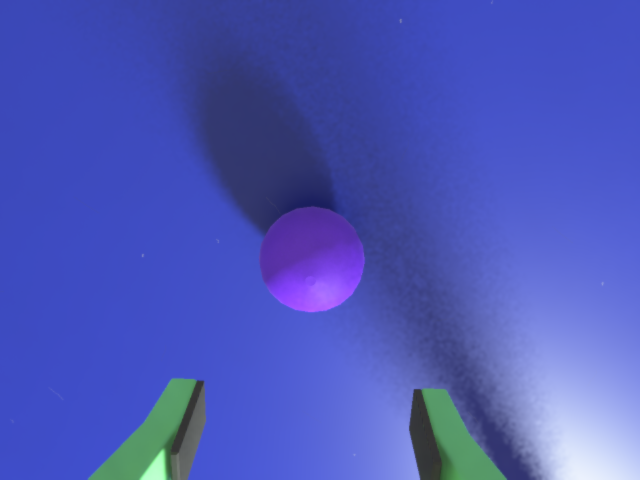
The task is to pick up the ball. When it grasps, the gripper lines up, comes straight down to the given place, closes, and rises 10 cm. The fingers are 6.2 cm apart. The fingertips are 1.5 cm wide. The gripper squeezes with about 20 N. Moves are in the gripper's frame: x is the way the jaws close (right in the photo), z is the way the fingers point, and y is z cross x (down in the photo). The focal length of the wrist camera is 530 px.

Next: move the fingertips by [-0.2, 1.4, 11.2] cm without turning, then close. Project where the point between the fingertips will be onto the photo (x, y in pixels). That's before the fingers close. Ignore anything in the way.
[309, 289]

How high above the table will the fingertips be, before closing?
2.5 cm

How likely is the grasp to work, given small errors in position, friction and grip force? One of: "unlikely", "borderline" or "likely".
borderline

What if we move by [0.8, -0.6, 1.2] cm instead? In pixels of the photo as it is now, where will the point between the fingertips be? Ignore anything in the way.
[335, 367]

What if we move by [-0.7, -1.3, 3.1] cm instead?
[291, 318]

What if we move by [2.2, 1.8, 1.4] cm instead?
[371, 424]

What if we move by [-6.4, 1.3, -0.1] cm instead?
[99, 432]

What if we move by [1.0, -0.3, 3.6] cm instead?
[338, 336]
